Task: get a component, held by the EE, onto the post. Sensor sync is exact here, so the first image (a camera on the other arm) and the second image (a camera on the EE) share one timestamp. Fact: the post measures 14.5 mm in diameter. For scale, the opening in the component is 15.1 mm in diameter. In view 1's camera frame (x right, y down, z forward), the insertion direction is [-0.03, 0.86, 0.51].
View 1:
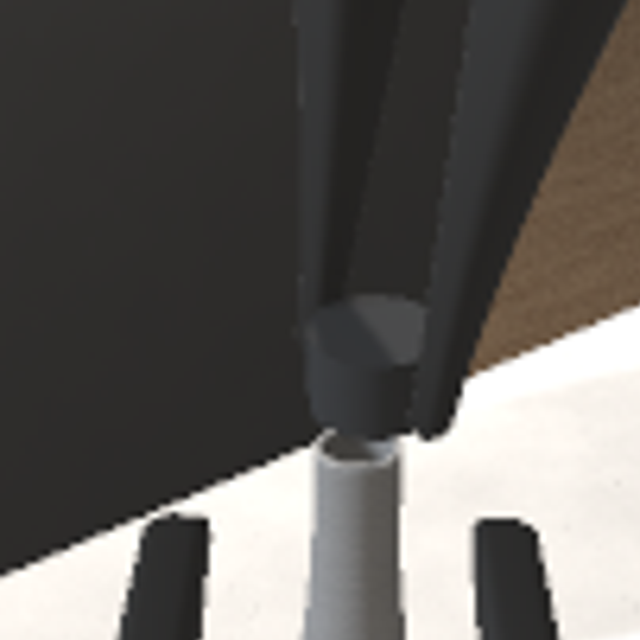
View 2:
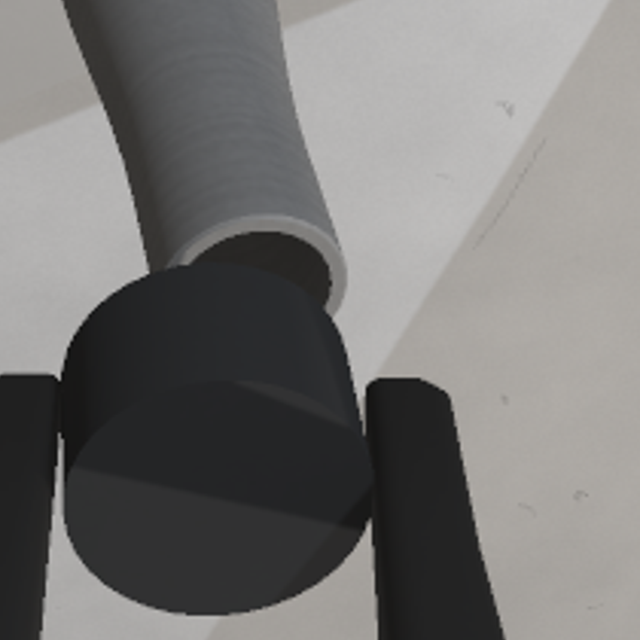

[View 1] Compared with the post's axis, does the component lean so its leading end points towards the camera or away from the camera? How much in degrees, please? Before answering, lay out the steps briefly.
If it were straight, the component would be seen about 63° from end-on
It's seen about 55° from end-on
Its back end leans 63 - 55 = 8° towards the camera, so its leading end points away from the camera
Answer: 8° away
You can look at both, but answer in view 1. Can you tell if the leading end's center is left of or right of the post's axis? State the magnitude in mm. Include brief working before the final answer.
Leading end at [374, 403], post at [357, 446]
Gap along the axis ≈ 10.4 mm
Pushed straight on, it lands at [372, 462]
Its miss has a component of 14.9 px right
Scale that way ≈ 6.29 px/mm
Offset = 14.9 / 6.29 = 2.4 mm
Answer: 2.4 mm right
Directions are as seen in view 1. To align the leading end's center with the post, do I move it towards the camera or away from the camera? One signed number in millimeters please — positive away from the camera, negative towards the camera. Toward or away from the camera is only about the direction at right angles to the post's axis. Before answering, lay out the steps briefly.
View 1: leading end at [374, 403], post at [357, 446]
View 2: leading end at [205, 379], post at [253, 293]
Let g be the gap along the axis, d the offset away from view 1's camera, and s the offset to the right in view 1
s ≈ 2.4 mm
In view 1 it looks 6.6 mm out along the axis: 0.88 g + 0.48 d = 6.6
In view 2 it looks -4.8 mm across the axis (right is positive): 0.56 d - 0.83 s = -4.8
Solving: g = 10.2 mm, d = -5.0 mm
Answer: 5.0
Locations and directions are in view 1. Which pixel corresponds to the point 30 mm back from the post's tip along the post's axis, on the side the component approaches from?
[361, 269]
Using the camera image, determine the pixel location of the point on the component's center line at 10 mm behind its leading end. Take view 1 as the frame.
[374, 347]
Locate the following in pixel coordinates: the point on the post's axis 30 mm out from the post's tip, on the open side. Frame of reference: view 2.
[340, 601]
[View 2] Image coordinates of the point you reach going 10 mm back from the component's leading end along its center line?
[216, 472]
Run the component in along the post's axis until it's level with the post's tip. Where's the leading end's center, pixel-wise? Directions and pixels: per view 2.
[182, 283]
